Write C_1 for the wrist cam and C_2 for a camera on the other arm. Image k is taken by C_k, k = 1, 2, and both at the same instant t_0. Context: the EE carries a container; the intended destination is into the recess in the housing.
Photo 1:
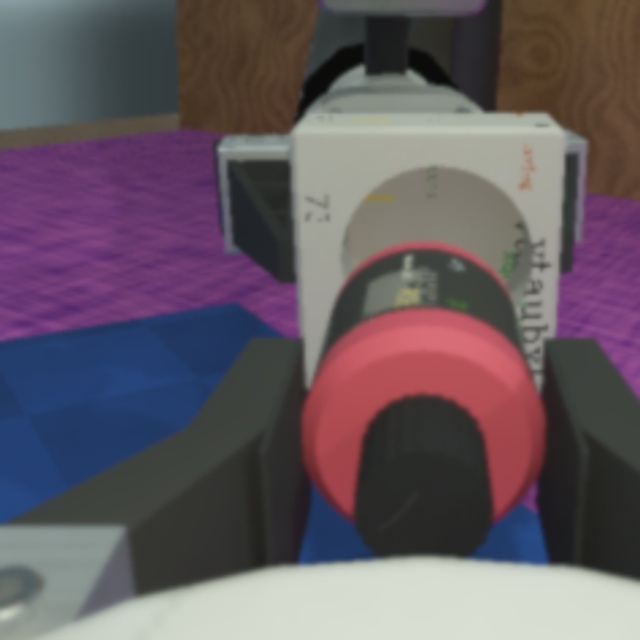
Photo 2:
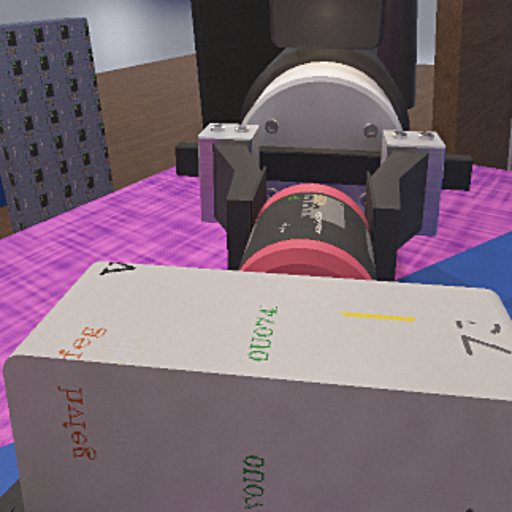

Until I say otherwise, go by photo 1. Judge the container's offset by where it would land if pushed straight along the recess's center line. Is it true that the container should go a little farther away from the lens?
No

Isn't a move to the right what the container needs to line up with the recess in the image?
Yes
